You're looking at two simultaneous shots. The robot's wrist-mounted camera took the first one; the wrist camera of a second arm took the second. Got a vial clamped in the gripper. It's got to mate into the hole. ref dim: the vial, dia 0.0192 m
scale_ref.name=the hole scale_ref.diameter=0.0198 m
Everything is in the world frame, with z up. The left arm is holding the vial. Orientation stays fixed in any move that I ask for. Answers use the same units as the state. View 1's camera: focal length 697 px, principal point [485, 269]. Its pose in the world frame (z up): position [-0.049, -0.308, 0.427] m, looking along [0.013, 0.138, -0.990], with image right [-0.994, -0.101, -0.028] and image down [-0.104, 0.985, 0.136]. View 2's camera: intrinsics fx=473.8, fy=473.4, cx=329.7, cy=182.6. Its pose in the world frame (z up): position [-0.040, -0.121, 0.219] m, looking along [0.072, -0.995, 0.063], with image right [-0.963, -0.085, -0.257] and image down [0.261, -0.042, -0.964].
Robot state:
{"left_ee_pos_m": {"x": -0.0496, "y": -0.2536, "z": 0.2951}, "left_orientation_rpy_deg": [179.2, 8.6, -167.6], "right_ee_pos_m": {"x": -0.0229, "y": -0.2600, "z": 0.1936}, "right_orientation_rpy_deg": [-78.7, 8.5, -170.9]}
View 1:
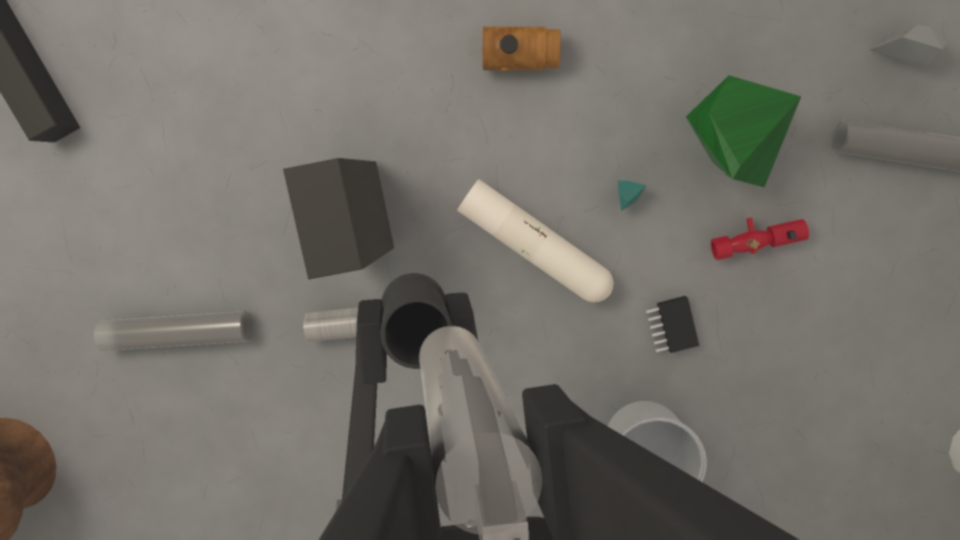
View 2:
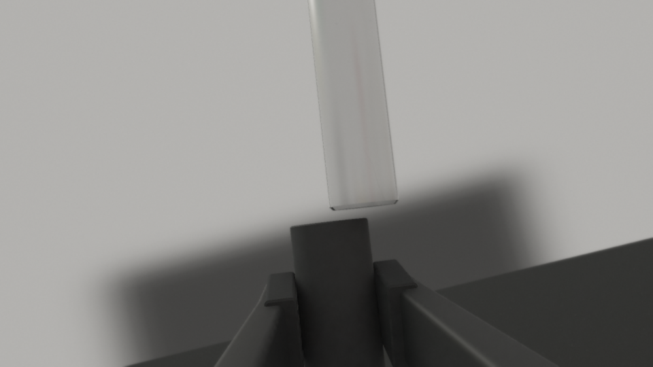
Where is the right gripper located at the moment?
{"x": -0.0229, "y": -0.2600, "z": 0.1936}
